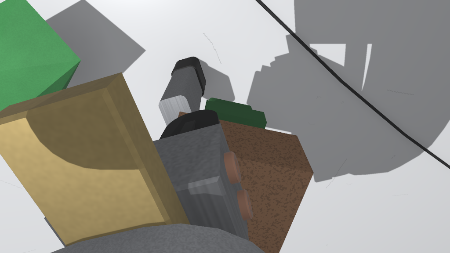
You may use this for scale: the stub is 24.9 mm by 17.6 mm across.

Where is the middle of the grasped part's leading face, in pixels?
[224, 126]

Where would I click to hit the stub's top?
[177, 116]

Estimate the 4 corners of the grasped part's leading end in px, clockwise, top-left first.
[209, 96], [252, 105], [238, 153], [198, 145]

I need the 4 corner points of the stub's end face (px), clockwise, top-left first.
[156, 101], [184, 93], [198, 130], [171, 137]

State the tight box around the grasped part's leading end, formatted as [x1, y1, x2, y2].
[198, 96, 252, 153]

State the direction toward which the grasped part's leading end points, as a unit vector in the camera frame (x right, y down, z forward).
[-0.01, -0.45, 0.89]

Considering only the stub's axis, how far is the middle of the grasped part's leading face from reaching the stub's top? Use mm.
20.8 mm

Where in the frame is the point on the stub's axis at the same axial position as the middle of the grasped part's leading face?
[172, 132]

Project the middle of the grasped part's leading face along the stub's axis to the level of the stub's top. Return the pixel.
[224, 111]

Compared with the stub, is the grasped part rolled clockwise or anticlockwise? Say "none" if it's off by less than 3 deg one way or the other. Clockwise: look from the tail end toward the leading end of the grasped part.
Clockwise

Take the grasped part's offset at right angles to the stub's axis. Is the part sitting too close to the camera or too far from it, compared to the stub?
Too close

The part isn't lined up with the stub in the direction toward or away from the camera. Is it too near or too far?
Too near

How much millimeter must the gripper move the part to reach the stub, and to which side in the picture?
27.2 mm to the left

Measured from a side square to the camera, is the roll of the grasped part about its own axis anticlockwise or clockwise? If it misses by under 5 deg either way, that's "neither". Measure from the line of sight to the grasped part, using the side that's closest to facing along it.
Clockwise

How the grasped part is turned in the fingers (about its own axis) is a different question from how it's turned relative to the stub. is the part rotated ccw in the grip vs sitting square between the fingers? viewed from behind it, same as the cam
no

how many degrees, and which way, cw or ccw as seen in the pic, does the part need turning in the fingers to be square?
29° ccw
